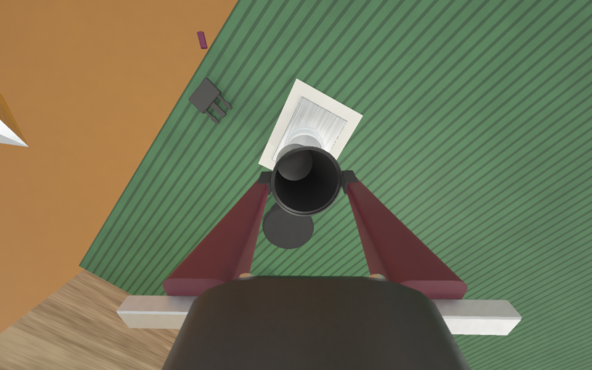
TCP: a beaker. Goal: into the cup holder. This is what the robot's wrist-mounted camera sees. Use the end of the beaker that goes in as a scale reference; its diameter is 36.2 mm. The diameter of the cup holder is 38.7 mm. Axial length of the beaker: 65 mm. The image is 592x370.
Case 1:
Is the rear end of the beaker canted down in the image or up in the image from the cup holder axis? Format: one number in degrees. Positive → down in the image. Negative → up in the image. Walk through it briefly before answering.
Leading end at (294, 162)
50 mm back along its center line: (303, 177)
If it were straight, that would be at (291, 181)
The difference has a component of 4.6 px up in the image
At about 1.28 px/mm, that's 4.6 / 1.28 = 3.6 mm
Its rear end leans asin(3.6 / 50) = 4° that way, so its leading end points down in the image
=> -4
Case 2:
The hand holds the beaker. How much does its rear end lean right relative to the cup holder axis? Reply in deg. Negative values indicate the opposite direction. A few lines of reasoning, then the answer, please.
Leading end at (294, 162)
50 mm back along its center line: (303, 177)
If it were straight, that would be at (291, 181)
The difference has a component of 11.7 px right
At about 1.37 px/mm, that's 11.7 / 1.37 = 8.5 mm
Its rear end leans asin(8.5 / 50) = 10° that way, so its leading end points left
=> 10
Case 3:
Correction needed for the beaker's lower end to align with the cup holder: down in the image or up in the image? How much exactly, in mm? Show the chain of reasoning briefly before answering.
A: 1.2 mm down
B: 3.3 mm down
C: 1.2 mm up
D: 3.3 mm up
Leading end at (294, 162), cup holder at (304, 153)
Gap along the axis ≈ 23.6 mm
Pushed straight in, it lands at (295, 156)
Its miss has a component of 3.1 px down in the image
Scale that way ≈ 0.93 px/mm
Offset = 3.1 / 0.93 = 3.3 mm
=> D
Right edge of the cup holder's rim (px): (322, 153)
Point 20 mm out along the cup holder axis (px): (304, 158)
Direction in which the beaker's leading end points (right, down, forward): [-0.14, -0.30, 0.94]
